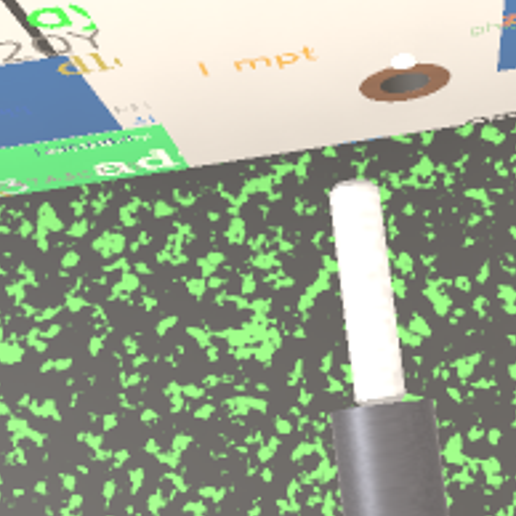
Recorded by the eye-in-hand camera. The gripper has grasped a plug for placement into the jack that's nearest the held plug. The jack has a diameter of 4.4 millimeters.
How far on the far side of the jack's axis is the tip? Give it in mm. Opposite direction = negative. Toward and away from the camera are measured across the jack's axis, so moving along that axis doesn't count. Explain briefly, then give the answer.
Tip at (352, 183), jack at (405, 82)
Gap along the axis ≈ 9.9 mm
Pushed straight in, it lands at (334, 67)
Its miss has a component of 26.0 px to the near side
Scale that way ≈ 4.71 px/mm
Offset = 26.0 / 4.71 = 5.5 mm
Answer: -5.5

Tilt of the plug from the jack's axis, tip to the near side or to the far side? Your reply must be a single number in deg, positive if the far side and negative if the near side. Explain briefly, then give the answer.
If it were straight, the plug would be seen about 72° from end-on
It's seen about 77° from end-on
Its back end leans 77 - 72 = 5° to the far side, so its tip points to the near side
Answer: -5

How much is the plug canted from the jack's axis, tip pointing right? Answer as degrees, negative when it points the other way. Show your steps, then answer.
Tip at (352, 183)
20 mm back along its center line: (385, 431)
If it were straight, that would be at (391, 428)
The difference has a component of 7.5 px left
At about 12.76 px/mm, that's 7.5 / 12.76 = 0.6 mm
Its back end leans asin(0.6 / 20) = 2° that way, so its tip points right
Answer: 2
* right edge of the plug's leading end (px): (370, 181)
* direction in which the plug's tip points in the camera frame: [-0.13, -0.99, 0.07]
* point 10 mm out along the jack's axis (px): (423, 193)
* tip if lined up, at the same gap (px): (423, 193)
